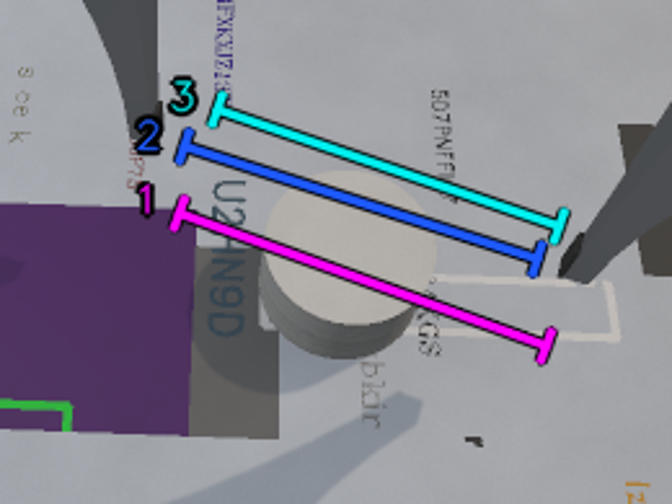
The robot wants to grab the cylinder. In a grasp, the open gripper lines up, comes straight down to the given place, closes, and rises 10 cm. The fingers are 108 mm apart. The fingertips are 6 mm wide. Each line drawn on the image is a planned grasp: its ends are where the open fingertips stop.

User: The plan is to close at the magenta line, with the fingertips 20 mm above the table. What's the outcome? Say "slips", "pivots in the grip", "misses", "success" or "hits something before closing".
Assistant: success
